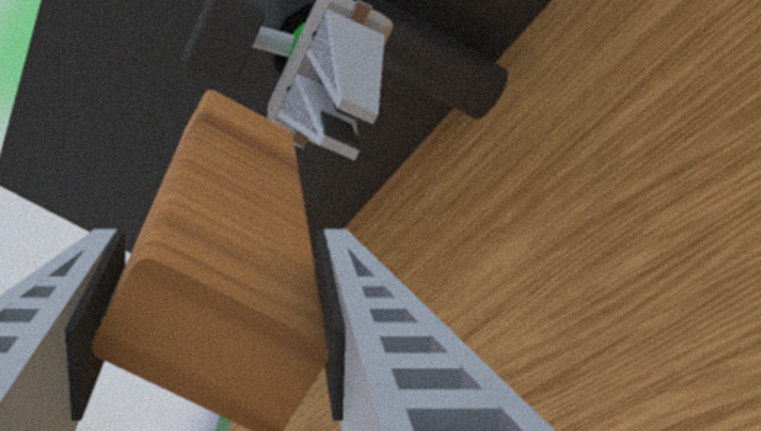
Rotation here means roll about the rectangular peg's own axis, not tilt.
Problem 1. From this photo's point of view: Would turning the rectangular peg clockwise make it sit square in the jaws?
No
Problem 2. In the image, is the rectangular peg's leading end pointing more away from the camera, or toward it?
Away
